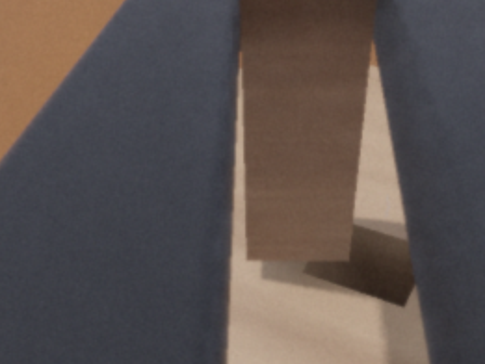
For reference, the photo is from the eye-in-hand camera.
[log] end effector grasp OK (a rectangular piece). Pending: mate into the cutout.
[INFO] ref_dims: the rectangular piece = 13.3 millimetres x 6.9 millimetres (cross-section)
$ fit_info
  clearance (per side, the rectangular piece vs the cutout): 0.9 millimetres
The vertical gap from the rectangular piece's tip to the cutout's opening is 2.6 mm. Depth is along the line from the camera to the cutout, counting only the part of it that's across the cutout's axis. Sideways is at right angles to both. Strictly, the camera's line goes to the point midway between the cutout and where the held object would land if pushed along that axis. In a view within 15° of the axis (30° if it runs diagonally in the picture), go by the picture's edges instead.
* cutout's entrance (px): (366, 260)
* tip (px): (297, 236)
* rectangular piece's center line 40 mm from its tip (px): (304, 58)
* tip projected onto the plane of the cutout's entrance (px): (303, 246)
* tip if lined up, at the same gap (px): (361, 249)
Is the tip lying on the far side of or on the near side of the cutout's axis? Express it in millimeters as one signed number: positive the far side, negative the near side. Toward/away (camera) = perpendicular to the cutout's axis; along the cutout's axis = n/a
6.7
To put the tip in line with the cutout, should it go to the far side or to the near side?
near side
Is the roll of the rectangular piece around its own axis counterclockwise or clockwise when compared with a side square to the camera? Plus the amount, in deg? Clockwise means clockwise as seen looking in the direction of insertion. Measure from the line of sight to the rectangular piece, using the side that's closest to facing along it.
counterclockwise, 3 deg
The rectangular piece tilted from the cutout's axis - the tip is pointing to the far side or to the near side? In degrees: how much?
far side, 13 deg
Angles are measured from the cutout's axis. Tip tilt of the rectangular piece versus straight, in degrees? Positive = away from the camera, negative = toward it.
+13°
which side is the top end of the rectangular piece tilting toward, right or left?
right
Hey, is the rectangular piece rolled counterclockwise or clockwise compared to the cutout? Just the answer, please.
counterclockwise
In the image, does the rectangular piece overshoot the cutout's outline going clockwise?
No.
